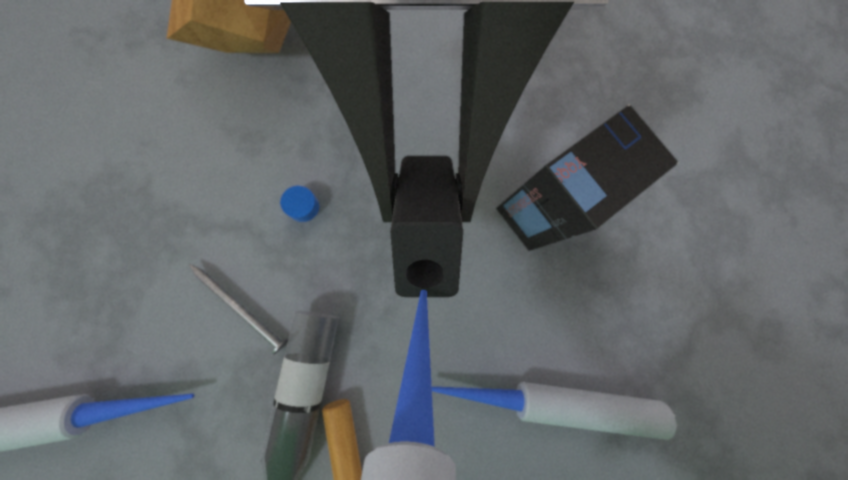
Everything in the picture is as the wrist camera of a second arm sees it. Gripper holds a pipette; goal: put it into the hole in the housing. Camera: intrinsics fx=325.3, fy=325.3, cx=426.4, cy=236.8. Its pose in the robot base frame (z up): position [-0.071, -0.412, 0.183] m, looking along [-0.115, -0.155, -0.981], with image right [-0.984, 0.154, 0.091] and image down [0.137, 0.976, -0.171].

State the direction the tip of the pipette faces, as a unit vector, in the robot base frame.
[-0.22, -0.67, -0.71]

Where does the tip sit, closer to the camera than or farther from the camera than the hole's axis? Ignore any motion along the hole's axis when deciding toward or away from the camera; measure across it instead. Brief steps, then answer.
Tip at (423, 292), hole at (424, 274)
Gap along the axis ≈ 1.6 mm
Pushed straight in, it lands at (423, 288)
Its miss has a component of 14.3 px farther from the camera
Scale that way ≈ 2.29 px/mm
Offset = 14.3 / 2.29 = 6.2 mm
=> farther

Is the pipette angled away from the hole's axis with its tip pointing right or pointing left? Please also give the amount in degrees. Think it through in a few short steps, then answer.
Tip at (423, 292)
30 mm back along its center line: (416, 378)
If it were straight, that would be at (422, 380)
The difference has a component of 5.9 px left
At about 4.08 px/mm, that's 5.9 / 4.08 = 1.4 mm
Its back end leans asin(1.4 / 30) = 3° that way, so its tip points right
=> right, 3°

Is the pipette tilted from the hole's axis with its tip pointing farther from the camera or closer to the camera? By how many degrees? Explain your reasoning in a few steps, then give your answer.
Tip at (423, 292)
30 mm back along its center line: (416, 378)
If it were straight, that would be at (422, 380)
The difference has a component of 1.7 px closer to the camera
At about 2.25 px/mm, that's 1.7 / 2.25 = 0.8 mm
Its back end leans asin(0.8 / 30) = 2° that way, so its tip points farther from the camera
=> farther, 2°

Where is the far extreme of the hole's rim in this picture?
(424, 288)

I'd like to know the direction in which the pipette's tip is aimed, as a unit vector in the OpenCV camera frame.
[0.05, -0.57, 0.82]
